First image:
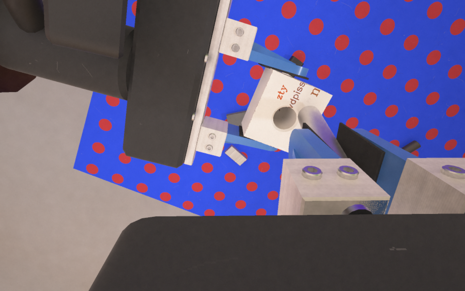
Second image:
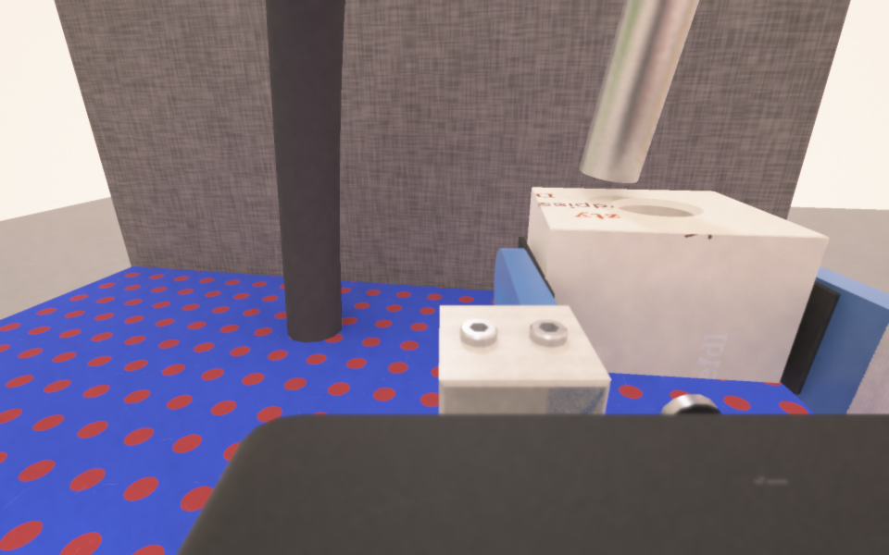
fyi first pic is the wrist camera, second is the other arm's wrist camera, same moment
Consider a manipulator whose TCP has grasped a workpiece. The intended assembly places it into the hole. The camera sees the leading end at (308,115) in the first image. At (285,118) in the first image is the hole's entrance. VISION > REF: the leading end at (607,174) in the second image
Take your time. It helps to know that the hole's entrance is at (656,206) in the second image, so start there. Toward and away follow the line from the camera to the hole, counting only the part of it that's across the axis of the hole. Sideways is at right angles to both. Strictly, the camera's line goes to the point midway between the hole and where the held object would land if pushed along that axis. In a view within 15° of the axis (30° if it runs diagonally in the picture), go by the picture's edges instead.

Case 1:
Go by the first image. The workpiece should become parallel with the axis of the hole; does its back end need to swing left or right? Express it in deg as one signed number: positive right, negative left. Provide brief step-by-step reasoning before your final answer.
Leading end at (308,115)
20 mm back along its center line: (315,131)
If it were straight, that would be at (322,127)
The difference has a component of 5.9 px left
At about 2.09 px/mm, that's 5.9 / 2.09 = 2.8 mm
Its back end leans asin(2.8 / 20) = 8° that way, so its leading end points right
Final answer: 8
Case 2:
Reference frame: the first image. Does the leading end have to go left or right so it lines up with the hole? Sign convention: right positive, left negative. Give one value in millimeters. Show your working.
Leading end at (308,115), hole at (285,118)
Gap along the axis ≈ 4.5 mm
Pushed straight in, it lands at (306,113)
Its miss has a component of 20.4 px right
Scale that way ≈ 1.73 px/mm
Offset = 20.4 / 1.73 = 11.8 mm
Final answer: -11.8
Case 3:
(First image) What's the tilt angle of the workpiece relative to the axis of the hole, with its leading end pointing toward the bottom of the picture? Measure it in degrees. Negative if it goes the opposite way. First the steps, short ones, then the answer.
Leading end at (308,115)
20 mm back along its center line: (315,131)
If it were straight, that would be at (322,127)
The difference has a component of 3.3 px toward the bottom of the picture
At about 2.01 px/mm, that's 3.3 / 2.01 = 1.6 mm
Its back end leans asin(1.6 / 20) = 5° that way, so its leading end points toward the top of the picture
Final answer: -5
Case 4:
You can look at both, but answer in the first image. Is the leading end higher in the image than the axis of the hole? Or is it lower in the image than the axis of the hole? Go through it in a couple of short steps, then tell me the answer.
Leading end at (308,115), hole at (285,118)
Gap along the axis ≈ 4.5 mm
Pushed straight in, it lands at (306,113)
Its miss has a component of 5.2 px toward the top of the picture
Scale that way ≈ 1.7 px/mm
Offset = 5.2 / 1.7 = 3.1 mm
Final answer: Higher
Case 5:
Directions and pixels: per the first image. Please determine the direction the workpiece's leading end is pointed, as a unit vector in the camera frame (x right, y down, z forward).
[0.13, -0.48, 0.87]
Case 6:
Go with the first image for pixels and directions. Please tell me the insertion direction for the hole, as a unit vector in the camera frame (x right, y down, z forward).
[-0.02, -0.41, 0.91]
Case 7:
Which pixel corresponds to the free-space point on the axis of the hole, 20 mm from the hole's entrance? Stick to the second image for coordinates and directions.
(677,92)
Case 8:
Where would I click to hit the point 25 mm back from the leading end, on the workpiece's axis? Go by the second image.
(649,38)
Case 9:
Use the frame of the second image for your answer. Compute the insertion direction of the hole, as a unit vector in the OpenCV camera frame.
[0.00, 0.93, 0.37]
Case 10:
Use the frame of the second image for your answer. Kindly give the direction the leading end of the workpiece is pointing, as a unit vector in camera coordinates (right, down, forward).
[-0.12, 0.87, 0.48]
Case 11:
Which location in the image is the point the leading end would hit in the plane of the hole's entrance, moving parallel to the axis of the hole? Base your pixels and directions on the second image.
(604,195)
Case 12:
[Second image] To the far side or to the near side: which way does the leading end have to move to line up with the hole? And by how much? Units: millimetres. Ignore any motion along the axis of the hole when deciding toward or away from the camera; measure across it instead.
Near side, 7.3 mm
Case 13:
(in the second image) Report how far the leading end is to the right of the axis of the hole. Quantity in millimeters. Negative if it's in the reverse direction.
-9.8
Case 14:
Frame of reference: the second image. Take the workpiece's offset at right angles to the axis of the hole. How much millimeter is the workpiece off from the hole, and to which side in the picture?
9.8 mm to the left
